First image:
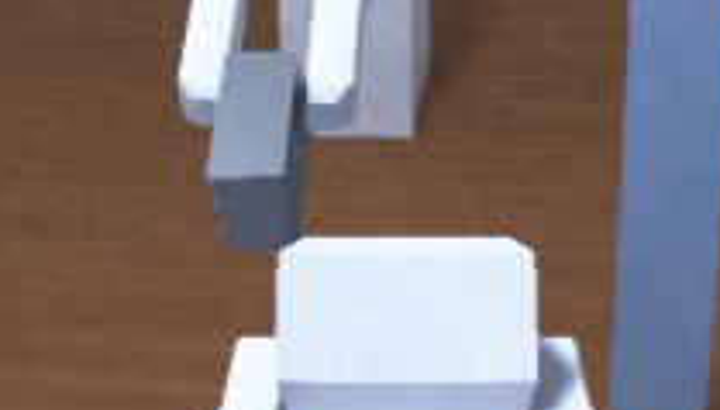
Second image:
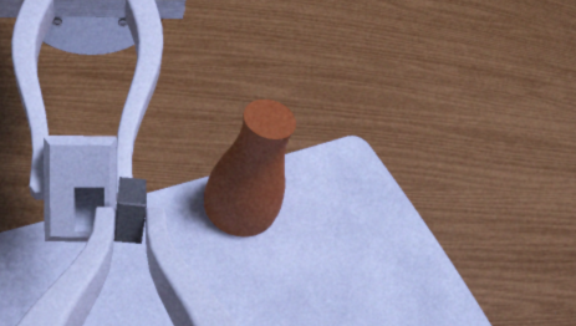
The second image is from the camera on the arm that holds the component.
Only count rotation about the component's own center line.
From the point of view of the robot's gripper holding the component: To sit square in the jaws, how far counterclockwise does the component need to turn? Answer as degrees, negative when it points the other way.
5
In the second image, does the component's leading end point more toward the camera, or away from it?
Away
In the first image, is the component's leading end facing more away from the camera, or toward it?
Toward
